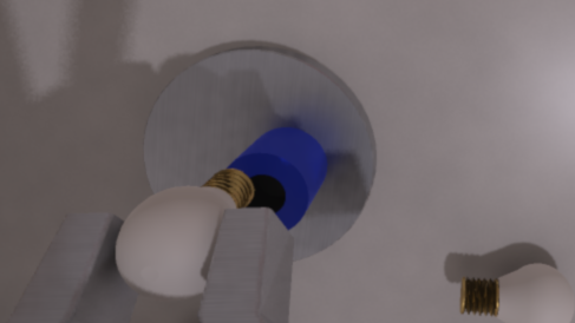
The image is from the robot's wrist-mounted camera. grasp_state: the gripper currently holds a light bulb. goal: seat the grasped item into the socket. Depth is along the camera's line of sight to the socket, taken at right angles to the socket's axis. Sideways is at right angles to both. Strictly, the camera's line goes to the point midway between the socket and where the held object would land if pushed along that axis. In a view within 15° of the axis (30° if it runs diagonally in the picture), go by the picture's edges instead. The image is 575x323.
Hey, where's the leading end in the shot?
[232, 188]
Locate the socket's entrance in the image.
[263, 195]
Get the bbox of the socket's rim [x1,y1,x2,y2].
[240, 174, 286, 215]
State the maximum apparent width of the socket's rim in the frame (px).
46 px
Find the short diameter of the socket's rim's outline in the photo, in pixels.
40 px
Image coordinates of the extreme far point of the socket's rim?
[249, 210]
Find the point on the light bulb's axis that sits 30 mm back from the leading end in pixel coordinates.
[171, 251]
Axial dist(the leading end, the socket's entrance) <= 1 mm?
no
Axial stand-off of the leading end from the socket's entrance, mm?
7 mm
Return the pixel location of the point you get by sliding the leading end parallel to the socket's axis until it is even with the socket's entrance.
[242, 177]
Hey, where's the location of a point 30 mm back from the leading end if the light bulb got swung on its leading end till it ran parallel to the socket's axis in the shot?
[171, 251]
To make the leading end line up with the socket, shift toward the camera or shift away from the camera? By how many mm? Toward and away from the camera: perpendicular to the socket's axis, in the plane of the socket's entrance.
0 mm
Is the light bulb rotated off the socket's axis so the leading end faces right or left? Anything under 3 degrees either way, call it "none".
none
